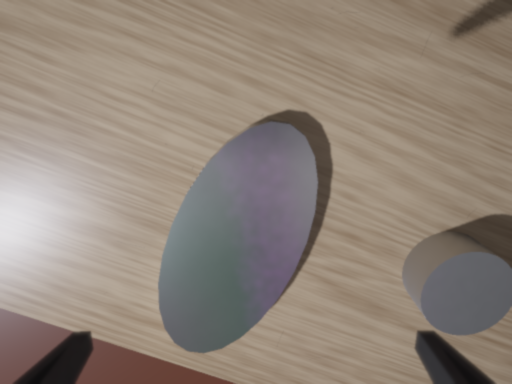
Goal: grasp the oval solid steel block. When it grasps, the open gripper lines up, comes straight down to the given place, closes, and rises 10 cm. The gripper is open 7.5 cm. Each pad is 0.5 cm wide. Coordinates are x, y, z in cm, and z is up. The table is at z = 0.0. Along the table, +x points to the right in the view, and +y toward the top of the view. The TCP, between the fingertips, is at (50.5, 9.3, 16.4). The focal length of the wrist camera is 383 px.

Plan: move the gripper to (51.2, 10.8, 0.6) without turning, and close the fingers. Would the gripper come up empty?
Yes.

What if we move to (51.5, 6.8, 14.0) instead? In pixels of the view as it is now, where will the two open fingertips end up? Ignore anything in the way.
(164, 355) and (404, 355)
